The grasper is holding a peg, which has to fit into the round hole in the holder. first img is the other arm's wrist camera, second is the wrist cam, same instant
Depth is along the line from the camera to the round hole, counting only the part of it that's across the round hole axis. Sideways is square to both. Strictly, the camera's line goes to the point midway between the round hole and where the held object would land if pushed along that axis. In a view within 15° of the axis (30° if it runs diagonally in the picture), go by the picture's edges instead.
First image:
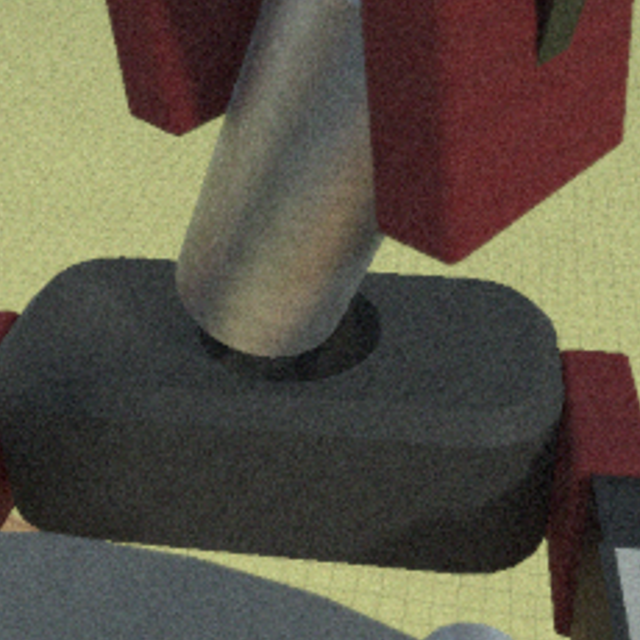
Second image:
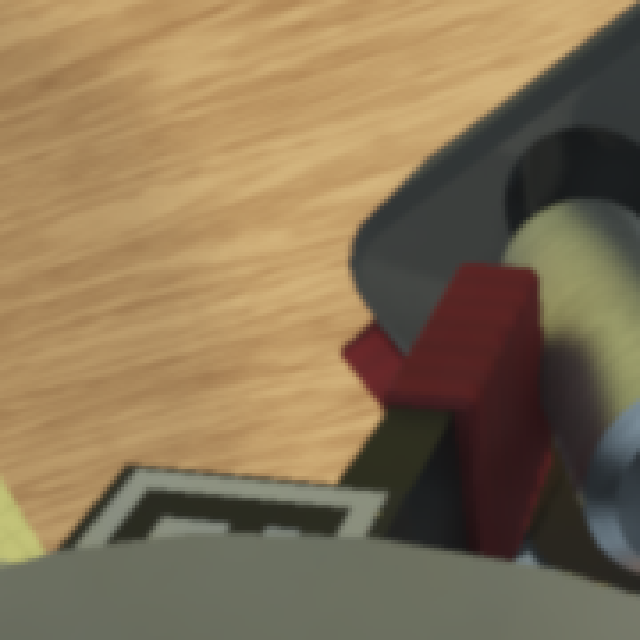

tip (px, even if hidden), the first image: [255, 295]
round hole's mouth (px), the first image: [291, 325]
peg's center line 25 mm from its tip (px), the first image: [347, 85]
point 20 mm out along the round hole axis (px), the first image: [285, 125]
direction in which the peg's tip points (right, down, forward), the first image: [-0.31, 0.66, 0.69]
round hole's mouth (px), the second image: [590, 210]
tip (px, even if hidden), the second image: [576, 269]
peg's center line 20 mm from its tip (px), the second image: [631, 369]
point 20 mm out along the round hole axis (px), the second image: [535, 303]
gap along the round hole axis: 4.9 mm
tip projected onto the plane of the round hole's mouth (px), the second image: [588, 247]
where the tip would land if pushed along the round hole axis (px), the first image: [258, 341]
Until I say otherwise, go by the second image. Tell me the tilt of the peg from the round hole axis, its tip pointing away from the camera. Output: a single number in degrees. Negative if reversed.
13.5
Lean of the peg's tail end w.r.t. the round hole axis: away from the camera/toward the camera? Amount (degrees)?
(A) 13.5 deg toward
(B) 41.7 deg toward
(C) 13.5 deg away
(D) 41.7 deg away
A
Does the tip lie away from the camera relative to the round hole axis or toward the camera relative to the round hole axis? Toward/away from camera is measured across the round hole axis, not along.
away
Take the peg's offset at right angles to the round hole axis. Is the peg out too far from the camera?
Yes
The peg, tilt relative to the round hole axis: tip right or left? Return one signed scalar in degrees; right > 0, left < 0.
-22.0
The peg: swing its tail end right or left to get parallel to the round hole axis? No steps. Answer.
left
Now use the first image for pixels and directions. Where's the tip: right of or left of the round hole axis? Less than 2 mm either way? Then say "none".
left
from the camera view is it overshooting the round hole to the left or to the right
to the left
